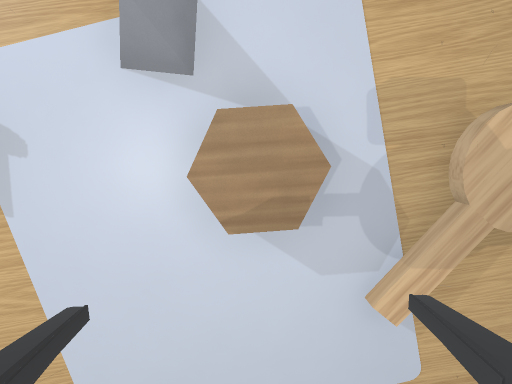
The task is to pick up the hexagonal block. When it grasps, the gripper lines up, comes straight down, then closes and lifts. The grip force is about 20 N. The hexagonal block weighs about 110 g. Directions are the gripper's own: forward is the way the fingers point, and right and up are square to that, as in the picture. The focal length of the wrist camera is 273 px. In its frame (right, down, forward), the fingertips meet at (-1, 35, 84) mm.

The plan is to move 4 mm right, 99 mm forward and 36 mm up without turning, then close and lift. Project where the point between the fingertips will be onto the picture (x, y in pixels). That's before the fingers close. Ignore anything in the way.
(254, 166)

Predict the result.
It's held firmly, and lifts cleanly.
